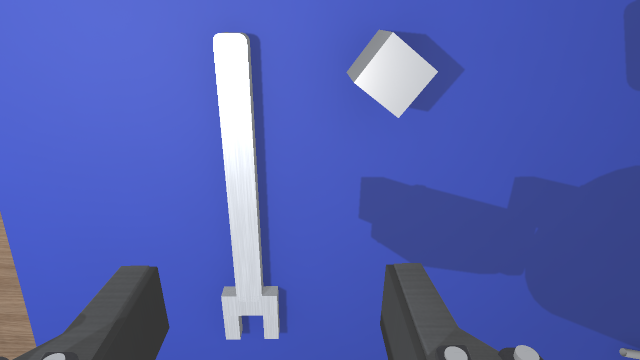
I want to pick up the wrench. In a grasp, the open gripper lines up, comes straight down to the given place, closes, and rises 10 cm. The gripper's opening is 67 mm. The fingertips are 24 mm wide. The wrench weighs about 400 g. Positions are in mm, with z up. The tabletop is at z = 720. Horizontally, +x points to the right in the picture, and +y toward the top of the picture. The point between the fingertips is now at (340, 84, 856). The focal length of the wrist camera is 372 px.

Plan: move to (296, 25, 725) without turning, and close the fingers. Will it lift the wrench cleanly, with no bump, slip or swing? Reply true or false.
true

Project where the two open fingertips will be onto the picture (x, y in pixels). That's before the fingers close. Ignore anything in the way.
(179, 233) and (277, 233)

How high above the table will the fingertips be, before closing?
5 mm

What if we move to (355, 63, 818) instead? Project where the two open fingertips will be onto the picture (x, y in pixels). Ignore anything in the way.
(238, 272) and (395, 270)

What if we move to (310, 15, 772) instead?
(181, 291) and (296, 290)
